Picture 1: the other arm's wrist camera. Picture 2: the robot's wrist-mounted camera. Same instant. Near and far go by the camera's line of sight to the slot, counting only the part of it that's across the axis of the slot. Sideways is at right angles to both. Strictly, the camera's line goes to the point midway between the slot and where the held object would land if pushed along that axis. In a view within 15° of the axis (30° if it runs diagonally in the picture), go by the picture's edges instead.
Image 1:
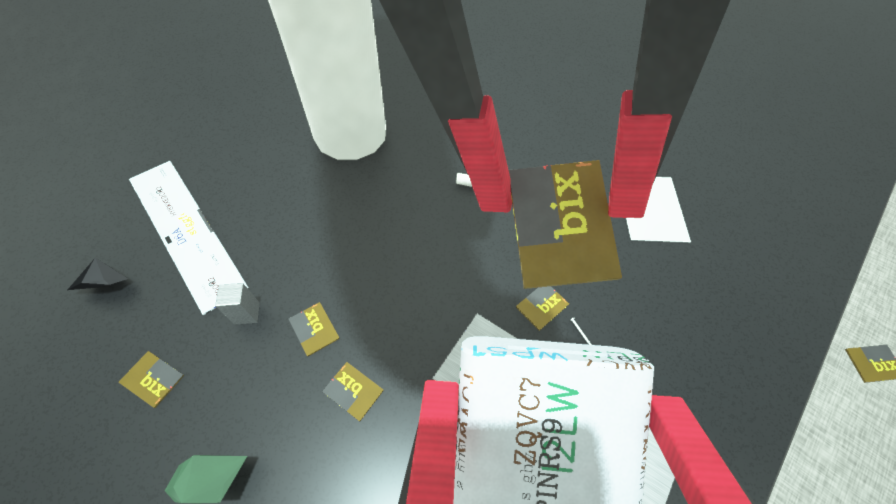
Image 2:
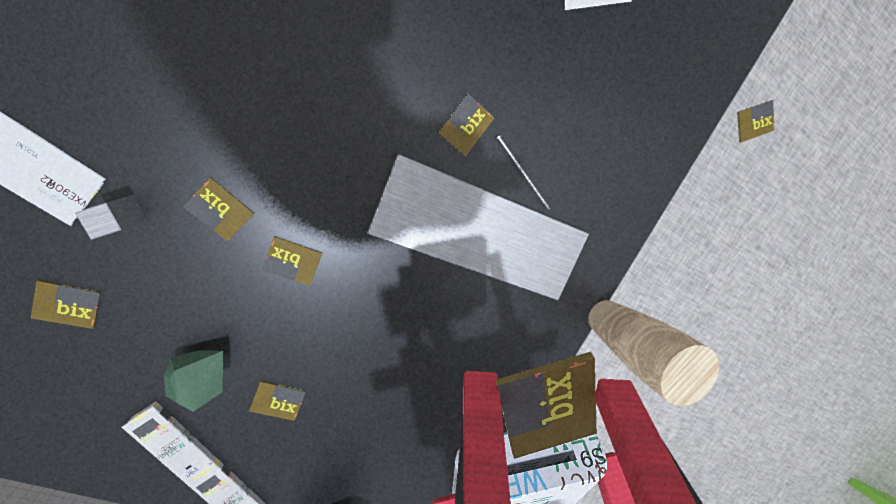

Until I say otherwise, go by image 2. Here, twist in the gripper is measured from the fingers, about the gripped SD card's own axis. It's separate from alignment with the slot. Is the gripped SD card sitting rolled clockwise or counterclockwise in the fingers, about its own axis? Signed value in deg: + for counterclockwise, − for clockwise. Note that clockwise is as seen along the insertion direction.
14
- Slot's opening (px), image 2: (536, 462)
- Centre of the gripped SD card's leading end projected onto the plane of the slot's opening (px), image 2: (543, 461)
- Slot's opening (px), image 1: (558, 351)
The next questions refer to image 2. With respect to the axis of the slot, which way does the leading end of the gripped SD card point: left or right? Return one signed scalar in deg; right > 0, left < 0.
19
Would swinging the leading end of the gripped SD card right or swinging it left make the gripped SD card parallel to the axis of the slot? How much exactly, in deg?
Left, 19°
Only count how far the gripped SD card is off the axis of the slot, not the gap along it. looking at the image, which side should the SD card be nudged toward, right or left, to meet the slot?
left
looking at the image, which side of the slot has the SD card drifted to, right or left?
right
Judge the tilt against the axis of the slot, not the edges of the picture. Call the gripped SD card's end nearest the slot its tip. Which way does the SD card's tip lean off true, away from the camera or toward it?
Toward
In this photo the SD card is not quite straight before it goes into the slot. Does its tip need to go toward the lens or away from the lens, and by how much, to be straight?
Away from the lens, 3°
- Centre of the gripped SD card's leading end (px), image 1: (572, 283)
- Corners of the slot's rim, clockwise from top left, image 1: (507, 345), (607, 353), (611, 357), (508, 348)
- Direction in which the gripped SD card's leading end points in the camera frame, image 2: [0.21, 0.80, 0.56]
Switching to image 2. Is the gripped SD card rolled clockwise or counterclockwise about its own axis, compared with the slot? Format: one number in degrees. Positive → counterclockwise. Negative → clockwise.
0
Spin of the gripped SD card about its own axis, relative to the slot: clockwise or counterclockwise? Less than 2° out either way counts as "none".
none
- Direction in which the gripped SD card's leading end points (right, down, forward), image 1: [0.09, 0.96, -0.25]
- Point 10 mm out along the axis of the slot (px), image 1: (561, 311)
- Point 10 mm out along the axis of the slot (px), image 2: (542, 452)
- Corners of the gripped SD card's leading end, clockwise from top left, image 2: (511, 452), (593, 427), (596, 434), (514, 459)
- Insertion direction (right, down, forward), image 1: [-0.07, 1.00, 0.04]
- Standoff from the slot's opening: 17 mm
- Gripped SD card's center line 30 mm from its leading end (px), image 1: (554, 173)
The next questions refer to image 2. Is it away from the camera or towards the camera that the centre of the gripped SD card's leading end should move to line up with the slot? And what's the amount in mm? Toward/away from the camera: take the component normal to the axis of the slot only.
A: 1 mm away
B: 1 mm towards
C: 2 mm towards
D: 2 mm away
C
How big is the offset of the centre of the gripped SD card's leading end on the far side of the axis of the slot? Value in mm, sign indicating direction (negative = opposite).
2
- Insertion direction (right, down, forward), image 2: [-0.02, 0.66, 0.75]
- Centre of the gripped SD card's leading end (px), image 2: (554, 443)
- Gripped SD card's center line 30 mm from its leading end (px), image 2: (545, 373)
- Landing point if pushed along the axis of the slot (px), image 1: (567, 352)
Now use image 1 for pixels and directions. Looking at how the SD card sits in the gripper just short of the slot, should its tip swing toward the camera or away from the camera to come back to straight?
Its tip should swing 14° away from the camera.
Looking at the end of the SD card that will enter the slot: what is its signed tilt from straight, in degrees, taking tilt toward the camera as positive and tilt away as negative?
14°
